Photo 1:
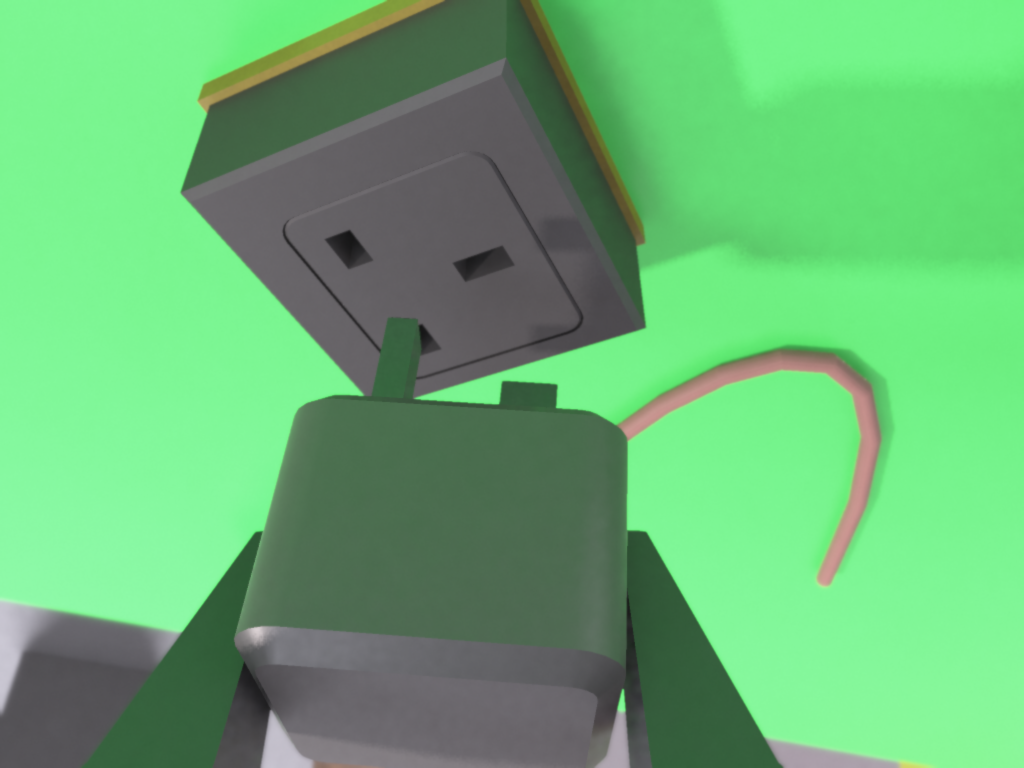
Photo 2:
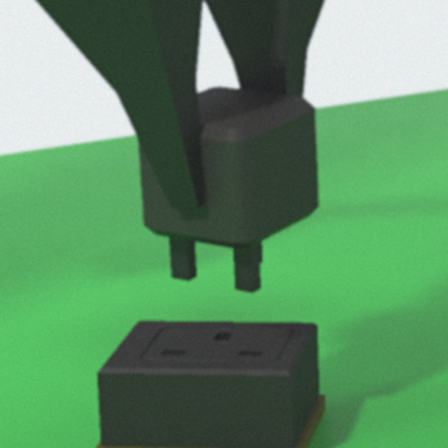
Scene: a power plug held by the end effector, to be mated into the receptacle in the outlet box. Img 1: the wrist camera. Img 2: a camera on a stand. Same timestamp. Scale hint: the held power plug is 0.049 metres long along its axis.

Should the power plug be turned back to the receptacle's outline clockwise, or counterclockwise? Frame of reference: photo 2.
counterclockwise

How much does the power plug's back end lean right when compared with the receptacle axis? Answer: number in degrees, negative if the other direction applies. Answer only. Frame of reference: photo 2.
-1

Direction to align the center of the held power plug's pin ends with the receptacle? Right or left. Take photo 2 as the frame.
left

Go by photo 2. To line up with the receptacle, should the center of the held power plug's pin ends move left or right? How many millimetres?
left, 5.6 mm

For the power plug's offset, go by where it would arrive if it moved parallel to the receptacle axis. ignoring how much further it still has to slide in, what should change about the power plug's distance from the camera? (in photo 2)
make it closer

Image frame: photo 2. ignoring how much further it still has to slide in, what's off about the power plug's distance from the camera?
it's too far

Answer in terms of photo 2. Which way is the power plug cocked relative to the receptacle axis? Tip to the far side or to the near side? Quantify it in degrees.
far side, 5 degrees
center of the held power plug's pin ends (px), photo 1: (477, 385)
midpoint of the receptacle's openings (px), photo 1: (439, 279)
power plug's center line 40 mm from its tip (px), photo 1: (443, 650)
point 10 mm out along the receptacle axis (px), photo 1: (436, 326)
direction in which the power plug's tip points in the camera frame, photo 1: [0.08, -0.79, 0.61]
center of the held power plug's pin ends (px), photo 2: (235, 274)
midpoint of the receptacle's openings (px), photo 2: (218, 343)
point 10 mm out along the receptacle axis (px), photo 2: (216, 309)
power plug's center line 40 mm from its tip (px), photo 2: (227, 139)
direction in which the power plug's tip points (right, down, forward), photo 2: [0.05, 0.93, 0.36]
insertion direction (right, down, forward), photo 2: [0.03, 0.96, 0.27]
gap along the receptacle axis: 19.3 mm
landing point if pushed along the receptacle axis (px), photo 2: (237, 339)
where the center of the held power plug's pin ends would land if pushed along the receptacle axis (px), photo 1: (480, 290)
